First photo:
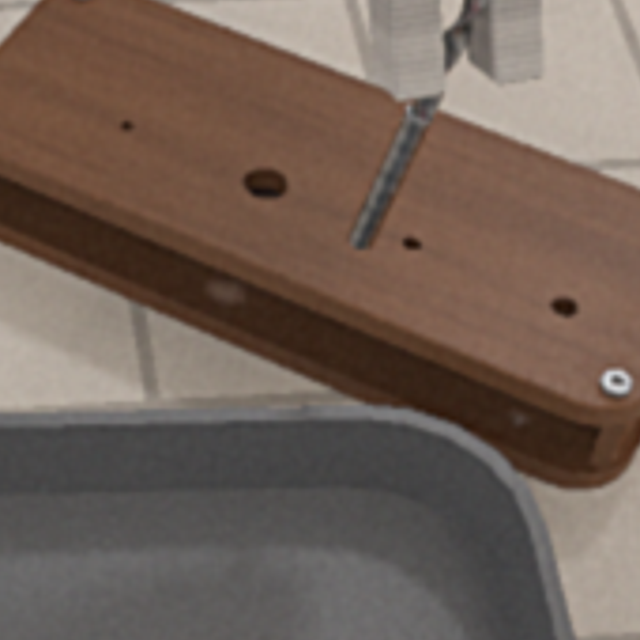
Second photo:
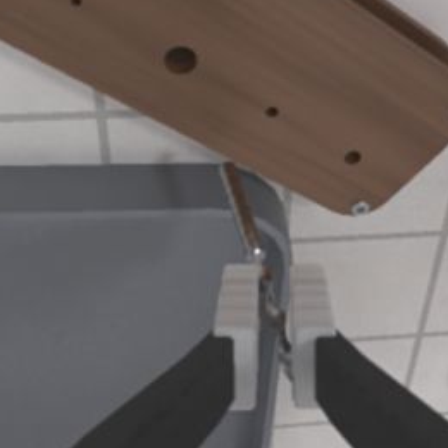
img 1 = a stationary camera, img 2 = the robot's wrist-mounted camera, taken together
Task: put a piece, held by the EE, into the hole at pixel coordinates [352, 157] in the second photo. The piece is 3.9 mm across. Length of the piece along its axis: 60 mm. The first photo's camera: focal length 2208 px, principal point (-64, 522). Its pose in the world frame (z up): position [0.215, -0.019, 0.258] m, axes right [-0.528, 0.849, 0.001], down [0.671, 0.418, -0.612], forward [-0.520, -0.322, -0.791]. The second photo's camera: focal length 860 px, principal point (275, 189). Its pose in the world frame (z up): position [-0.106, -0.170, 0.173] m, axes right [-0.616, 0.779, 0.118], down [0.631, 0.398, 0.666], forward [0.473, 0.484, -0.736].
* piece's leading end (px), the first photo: (359, 242)
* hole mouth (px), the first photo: (564, 306)
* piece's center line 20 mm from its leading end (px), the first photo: (404, 146)
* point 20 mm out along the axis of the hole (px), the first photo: (596, 208)
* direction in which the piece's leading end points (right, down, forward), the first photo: [-0.15, 0.56, 0.82]
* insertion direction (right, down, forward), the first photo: [0.00, 0.61, 0.79]
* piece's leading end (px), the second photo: (226, 166)
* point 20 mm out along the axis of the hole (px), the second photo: (369, 215)
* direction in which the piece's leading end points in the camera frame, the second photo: [-0.26, -0.70, 0.66]
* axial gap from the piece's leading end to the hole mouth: 8.9 mm
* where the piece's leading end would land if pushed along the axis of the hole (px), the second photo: (223, 141)
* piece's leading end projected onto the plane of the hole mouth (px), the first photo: (350, 285)
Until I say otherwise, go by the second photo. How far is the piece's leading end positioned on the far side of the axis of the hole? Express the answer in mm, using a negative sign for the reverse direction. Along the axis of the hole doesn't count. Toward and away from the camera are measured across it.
-12.9
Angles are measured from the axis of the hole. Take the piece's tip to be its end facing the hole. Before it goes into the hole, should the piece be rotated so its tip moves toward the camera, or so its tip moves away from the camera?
It should be rotated so its tip moves away from the camera.
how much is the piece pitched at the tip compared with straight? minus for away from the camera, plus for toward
+6°
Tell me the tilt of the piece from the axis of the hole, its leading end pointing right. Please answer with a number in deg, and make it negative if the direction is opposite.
-7
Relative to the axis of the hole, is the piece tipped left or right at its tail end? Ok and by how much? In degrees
7° right
